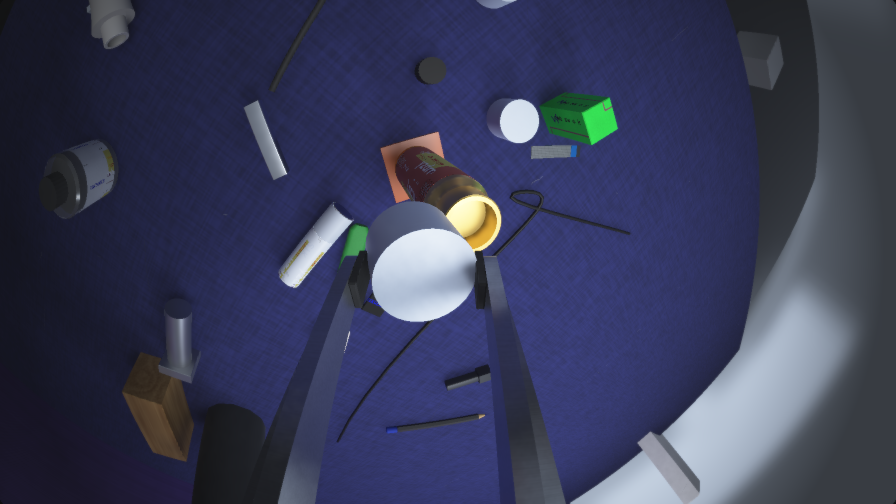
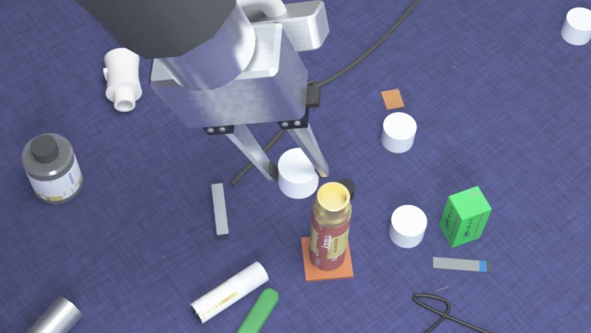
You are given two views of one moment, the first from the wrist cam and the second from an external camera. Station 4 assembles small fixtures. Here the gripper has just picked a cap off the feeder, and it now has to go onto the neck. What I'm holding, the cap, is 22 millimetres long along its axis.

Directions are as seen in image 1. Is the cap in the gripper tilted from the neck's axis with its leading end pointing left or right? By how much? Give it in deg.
0.0°

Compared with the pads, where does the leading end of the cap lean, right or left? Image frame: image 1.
left

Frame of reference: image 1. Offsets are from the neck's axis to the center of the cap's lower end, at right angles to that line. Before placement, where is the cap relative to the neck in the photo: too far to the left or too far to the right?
It's too far to the left.

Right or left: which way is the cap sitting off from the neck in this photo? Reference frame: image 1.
left
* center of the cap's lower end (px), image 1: [410, 243]
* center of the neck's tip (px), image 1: [472, 225]
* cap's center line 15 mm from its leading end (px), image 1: [420, 266]
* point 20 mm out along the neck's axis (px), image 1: [494, 249]
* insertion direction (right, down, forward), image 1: [-0.30, -0.46, 0.84]
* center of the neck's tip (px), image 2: [333, 196]
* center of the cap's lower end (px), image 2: [298, 181]
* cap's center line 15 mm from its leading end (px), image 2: [298, 170]
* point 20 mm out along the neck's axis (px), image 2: [334, 182]
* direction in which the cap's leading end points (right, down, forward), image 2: [-0.02, 0.53, 0.85]
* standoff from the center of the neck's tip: 12.0 mm
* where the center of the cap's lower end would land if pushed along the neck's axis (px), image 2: [297, 189]
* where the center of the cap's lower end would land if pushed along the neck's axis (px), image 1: [403, 229]
